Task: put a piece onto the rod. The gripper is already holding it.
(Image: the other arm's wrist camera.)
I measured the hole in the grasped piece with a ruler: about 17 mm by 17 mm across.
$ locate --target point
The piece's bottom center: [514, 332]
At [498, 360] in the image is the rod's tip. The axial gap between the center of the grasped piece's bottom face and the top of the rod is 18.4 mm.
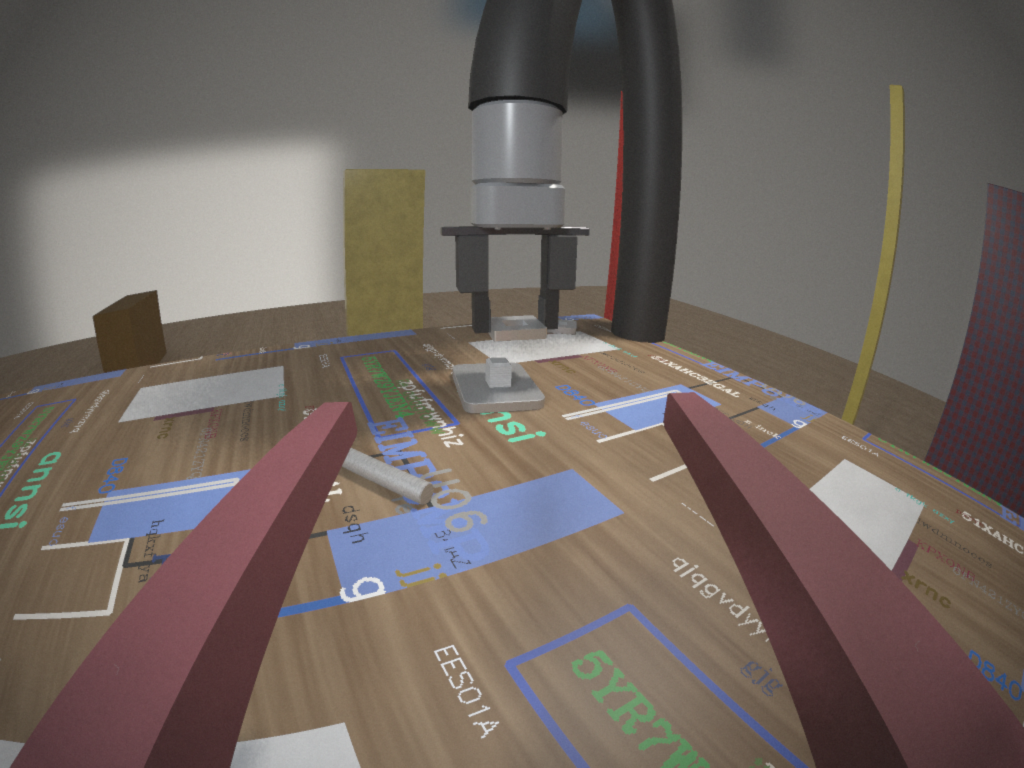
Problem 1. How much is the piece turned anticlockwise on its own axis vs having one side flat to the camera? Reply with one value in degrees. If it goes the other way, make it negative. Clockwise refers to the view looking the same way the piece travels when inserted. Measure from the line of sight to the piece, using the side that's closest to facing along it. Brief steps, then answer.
Across its bottom, its midline runs from [488, 334] to [539, 331]
Square to the camera, that would run from [488, 332] to [540, 333]
So it's rolled about 13° anticlockwise
=> +13

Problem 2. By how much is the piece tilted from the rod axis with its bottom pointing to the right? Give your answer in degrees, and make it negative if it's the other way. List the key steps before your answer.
Bottom at [514, 332]
10 mm back along its center line: [514, 320]
If it were straight, that would be at [515, 320]
The difference has a component of 0.6 px to the left
At about 1.32 px/mm, that's 0.6 / 1.32 = 0.5 mm
Its upper end leans asin(0.5 / 10) = 3° that way, so its bottom points to the right
=> +3

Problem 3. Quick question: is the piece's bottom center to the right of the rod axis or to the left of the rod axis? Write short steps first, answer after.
Bottom at [514, 332], rod at [498, 360]
Gap along the axis ≈ 18.4 mm
Pushed straight on, it lands at [513, 355]
Its miss has a component of 14.4 px to the right
Scale that way ≈ 1.31 px/mm
Offset = 14.4 / 1.31 = 11.0 mm
=> Right

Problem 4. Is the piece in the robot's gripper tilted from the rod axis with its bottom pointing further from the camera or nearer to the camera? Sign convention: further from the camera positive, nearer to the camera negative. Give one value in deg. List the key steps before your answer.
If it were straight, the piece would be seen about 75° from end-on
It's seen about 74° from end-on
Its upper end leans 75 - 74 = 1° nearer to the camera, so its bottom points further from the camera
=> +1

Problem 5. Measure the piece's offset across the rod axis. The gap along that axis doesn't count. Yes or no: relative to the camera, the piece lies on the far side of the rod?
Yes

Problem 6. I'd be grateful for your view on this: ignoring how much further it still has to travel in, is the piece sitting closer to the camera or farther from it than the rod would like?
farther

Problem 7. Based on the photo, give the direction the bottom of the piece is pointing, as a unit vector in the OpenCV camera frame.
[-0.01, 0.92, 0.39]
